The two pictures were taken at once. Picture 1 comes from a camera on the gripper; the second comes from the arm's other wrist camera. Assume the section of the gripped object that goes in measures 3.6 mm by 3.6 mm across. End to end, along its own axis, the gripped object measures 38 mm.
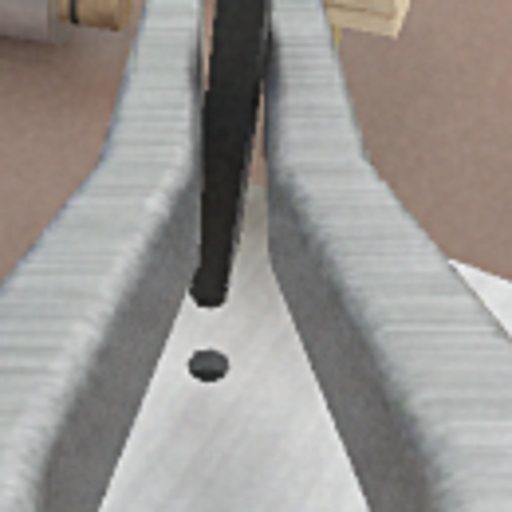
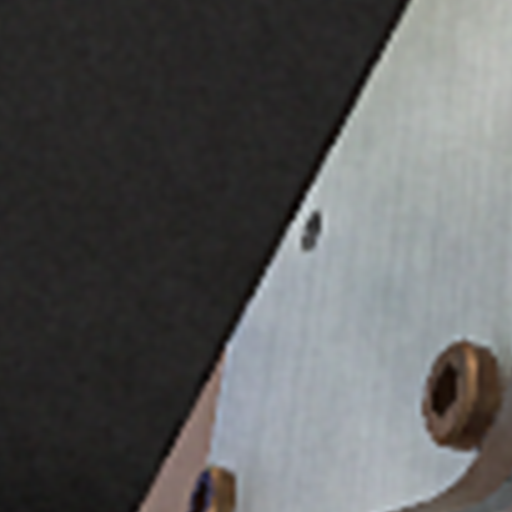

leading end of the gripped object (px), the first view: (208, 294)
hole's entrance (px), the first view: (208, 365)
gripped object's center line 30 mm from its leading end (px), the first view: (240, 46)
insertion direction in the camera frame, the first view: [-0.04, 0.84, 0.54]
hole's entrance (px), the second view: (311, 231)
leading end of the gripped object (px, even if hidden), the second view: (214, 199)
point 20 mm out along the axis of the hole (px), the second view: (104, 164)
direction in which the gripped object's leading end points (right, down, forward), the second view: [0.89, 0.36, 0.29]
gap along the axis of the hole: 9.4 mm
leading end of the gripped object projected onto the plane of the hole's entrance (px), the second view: (309, 229)
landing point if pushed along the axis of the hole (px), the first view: (206, 361)
